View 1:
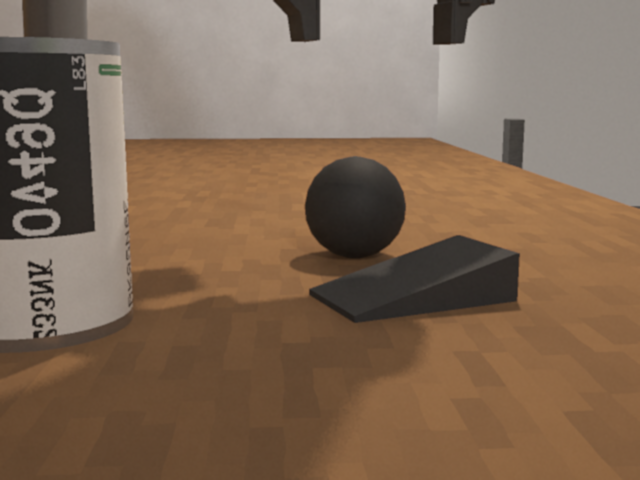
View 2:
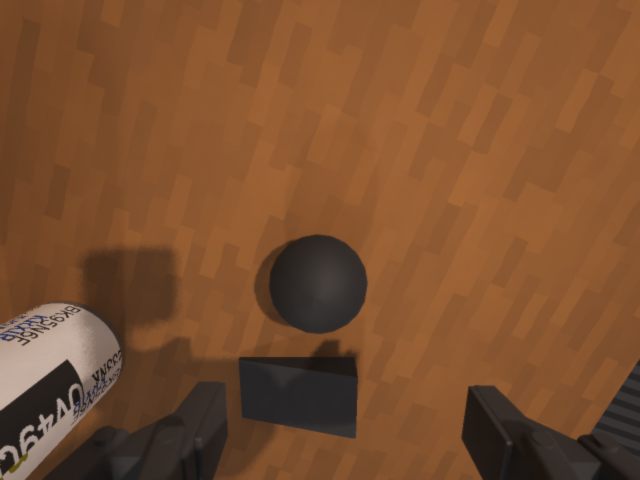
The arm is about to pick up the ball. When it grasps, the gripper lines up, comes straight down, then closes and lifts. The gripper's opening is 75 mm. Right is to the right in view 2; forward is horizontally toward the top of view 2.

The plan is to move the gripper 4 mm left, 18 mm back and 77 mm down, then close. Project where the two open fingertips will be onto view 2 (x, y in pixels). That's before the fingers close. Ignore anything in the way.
[259, 334] and [394, 337]

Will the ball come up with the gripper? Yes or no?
No
